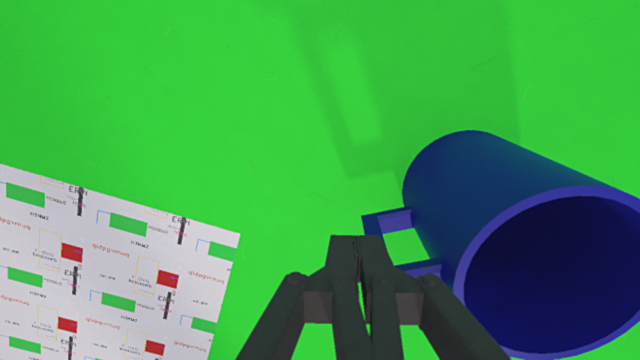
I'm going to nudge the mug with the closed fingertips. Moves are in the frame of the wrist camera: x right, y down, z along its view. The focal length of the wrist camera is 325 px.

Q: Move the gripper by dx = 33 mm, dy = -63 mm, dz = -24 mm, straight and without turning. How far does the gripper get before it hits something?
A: All the way

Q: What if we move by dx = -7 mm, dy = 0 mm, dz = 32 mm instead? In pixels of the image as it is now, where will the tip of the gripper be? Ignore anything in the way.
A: (334, 235)

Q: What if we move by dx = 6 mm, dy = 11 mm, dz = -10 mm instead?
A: (372, 282)

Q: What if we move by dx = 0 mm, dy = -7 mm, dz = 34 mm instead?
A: (347, 221)

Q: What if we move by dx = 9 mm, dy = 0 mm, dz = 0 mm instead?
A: (377, 248)

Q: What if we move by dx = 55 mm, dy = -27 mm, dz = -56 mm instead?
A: (607, 183)

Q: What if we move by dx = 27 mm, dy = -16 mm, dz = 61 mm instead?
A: (389, 200)

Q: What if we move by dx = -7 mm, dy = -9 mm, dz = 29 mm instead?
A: (335, 219)

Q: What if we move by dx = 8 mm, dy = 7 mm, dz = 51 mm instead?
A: (359, 242)
